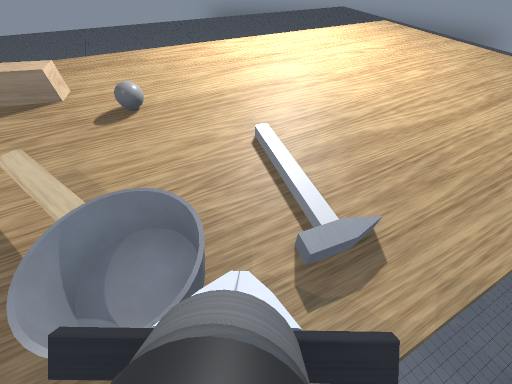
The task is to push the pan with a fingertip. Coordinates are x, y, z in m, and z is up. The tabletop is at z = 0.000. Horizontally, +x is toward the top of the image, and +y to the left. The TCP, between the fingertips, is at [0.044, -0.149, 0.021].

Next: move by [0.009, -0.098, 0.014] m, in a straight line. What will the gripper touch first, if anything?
Nothing

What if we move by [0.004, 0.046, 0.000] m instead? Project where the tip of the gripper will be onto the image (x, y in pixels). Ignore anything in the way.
[178, 268]

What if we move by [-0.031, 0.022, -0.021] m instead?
[208, 327]

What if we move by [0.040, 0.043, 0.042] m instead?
[181, 196]

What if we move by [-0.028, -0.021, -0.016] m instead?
[267, 321]

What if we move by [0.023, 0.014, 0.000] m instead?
[224, 246]

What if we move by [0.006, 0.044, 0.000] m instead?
[182, 266]

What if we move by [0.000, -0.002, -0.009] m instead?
[243, 278]
